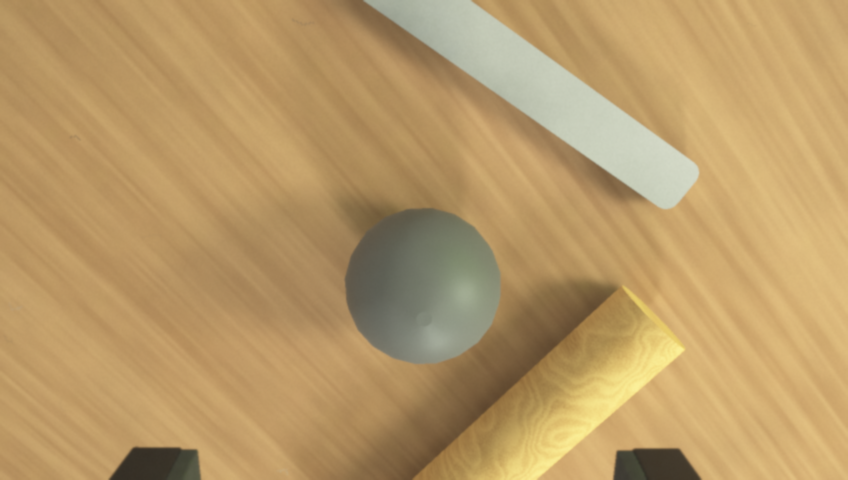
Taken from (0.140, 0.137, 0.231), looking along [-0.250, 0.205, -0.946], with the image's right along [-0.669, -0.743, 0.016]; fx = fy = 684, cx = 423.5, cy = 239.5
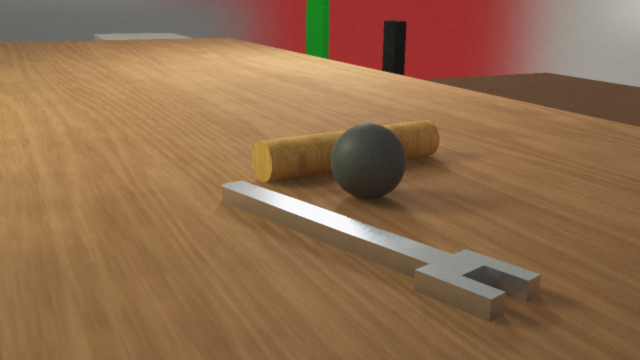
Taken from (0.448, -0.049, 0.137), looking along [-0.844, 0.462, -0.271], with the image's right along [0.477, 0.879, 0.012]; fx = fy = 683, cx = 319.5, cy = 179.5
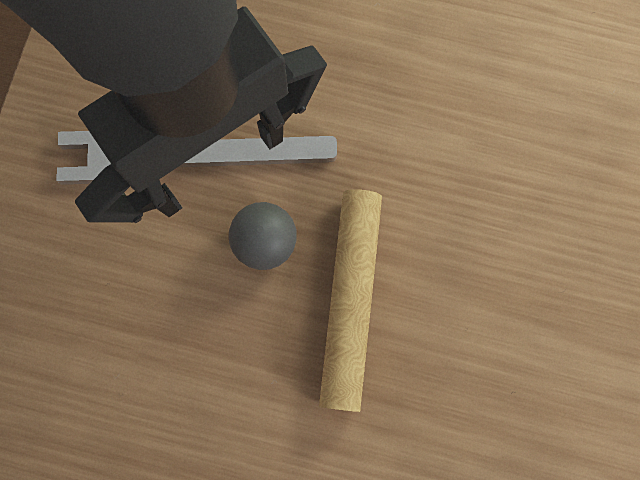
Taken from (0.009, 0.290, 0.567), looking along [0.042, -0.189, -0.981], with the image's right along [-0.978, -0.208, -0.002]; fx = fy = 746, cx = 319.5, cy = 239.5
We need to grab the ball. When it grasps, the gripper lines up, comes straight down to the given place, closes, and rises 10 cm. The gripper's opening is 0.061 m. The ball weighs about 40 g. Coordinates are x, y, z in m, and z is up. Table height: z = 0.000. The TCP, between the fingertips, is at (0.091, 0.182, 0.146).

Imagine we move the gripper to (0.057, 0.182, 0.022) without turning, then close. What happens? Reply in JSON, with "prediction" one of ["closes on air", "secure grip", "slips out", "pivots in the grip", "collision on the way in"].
{"prediction": "collision on the way in"}

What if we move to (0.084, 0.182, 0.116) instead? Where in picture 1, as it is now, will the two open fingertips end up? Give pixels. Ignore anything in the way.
(277, 398) and (592, 399)
